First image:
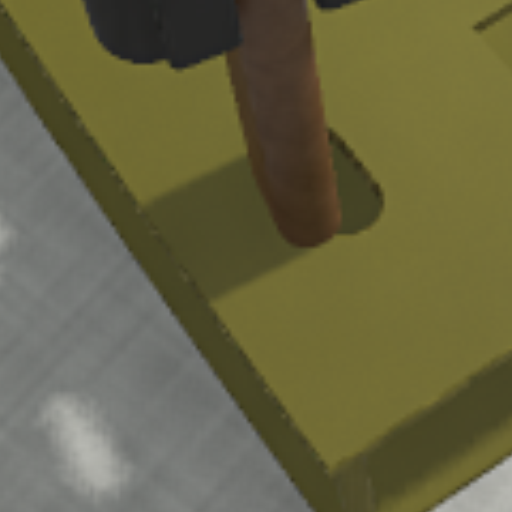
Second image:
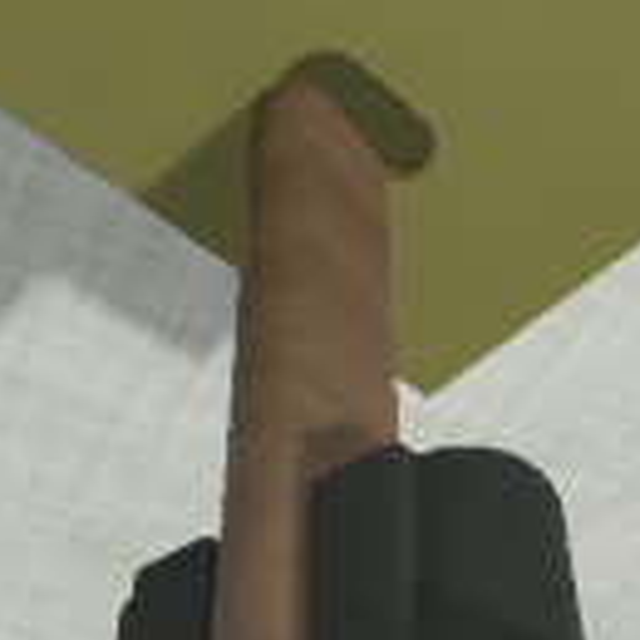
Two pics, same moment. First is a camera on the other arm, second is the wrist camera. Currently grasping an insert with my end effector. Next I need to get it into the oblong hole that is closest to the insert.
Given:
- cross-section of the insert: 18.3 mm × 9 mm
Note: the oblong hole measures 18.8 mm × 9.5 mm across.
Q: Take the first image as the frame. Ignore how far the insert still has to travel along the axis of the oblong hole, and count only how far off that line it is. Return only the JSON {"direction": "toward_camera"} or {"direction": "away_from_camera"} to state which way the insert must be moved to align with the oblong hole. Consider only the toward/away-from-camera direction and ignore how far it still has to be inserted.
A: {"direction": "away_from_camera"}

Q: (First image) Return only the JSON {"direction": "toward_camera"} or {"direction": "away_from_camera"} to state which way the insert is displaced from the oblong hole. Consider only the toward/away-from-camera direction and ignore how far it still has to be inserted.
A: {"direction": "toward_camera"}

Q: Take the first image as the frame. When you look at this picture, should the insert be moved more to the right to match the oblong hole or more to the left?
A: right

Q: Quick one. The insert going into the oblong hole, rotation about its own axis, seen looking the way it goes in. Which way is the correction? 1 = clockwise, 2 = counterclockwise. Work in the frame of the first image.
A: 2

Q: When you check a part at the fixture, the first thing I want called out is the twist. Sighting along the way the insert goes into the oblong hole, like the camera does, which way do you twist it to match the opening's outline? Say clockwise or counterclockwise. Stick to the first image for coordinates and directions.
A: counterclockwise

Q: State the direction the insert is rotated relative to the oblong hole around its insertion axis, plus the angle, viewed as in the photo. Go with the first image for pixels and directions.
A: clockwise, 11°
